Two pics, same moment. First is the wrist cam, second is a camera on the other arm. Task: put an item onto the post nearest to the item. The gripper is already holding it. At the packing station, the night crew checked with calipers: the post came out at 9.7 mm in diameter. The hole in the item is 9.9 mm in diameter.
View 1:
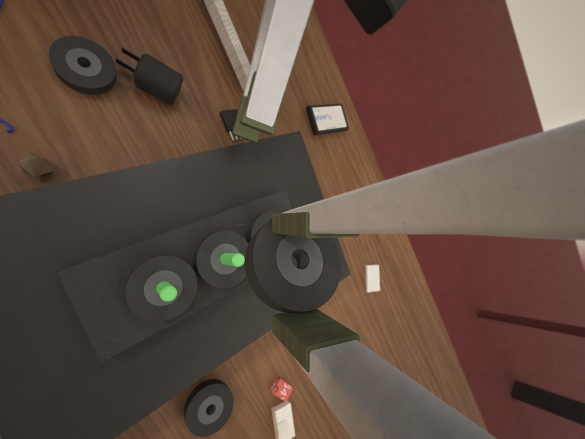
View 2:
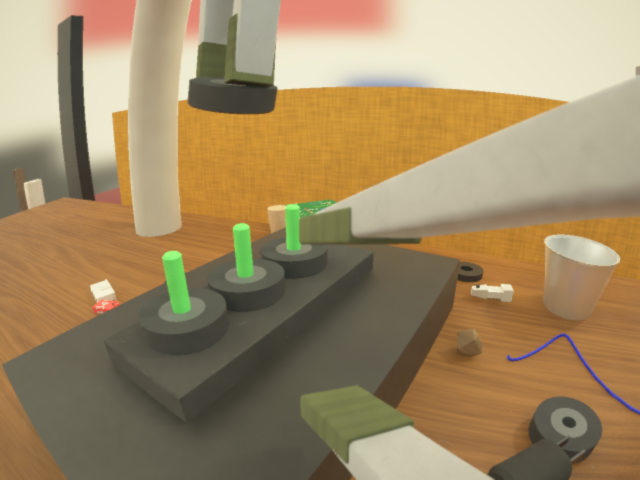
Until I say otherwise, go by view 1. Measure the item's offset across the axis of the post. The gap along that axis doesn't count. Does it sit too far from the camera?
Yes.
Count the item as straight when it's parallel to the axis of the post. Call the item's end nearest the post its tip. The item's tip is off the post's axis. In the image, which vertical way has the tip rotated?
Down
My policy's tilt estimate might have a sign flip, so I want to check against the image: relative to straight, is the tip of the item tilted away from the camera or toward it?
The tip is tilted away from the camera.
